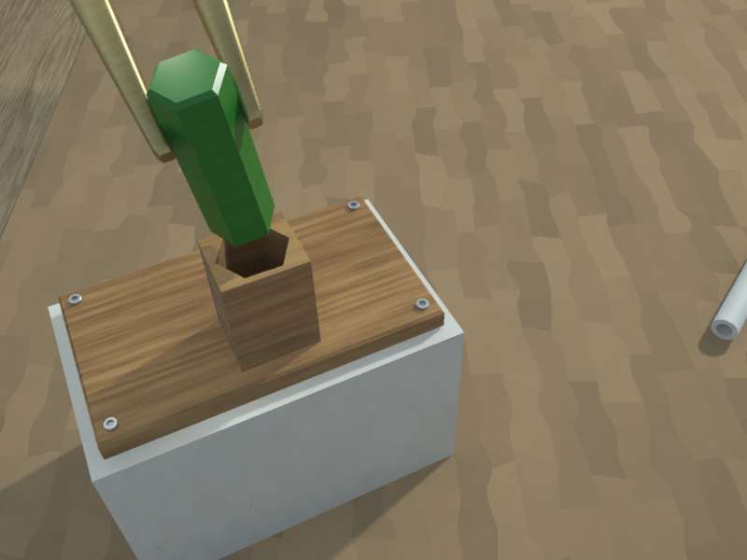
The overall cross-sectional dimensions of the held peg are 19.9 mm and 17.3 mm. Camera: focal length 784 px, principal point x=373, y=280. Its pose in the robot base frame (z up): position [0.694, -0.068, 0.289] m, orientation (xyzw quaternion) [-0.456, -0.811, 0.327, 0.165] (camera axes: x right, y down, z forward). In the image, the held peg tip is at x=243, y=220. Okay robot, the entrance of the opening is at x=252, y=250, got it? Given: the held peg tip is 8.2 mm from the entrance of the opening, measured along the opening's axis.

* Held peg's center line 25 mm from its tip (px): x=221, y=165
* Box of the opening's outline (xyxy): [216, 224, 288, 277]
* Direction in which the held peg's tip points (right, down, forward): [0.10, 0.53, 0.84]
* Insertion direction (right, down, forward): [0.03, 0.68, 0.73]
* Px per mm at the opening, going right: 3.4
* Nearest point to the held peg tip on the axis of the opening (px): x=248, y=229
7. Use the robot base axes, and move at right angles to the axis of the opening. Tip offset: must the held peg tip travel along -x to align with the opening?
No
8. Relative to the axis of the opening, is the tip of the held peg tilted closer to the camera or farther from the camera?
Farther
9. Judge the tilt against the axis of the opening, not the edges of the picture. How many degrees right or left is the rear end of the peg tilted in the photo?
6° left.
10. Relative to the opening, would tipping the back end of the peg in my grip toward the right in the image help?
Yes
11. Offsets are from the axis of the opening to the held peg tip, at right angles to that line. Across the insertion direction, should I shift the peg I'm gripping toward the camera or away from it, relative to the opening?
I should shift it toward the camera.
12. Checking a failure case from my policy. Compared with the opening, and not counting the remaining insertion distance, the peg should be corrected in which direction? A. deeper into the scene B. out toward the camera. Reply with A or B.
B
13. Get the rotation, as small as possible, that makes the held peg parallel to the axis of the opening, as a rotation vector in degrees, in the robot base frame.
[2, -11, 0]
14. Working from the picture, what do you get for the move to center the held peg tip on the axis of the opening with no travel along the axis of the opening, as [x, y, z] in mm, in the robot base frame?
[2.3, 3.6, 0.0]
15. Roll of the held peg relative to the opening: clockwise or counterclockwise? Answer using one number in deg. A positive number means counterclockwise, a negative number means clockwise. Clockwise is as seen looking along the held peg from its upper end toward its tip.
-3
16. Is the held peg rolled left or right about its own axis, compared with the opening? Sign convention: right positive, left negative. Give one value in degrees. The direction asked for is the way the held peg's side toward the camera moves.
-3
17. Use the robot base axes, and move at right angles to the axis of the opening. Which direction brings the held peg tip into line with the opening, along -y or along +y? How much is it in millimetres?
4 mm +y
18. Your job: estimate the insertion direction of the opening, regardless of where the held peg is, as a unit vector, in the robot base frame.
[0.00, 0.00, -1.00]
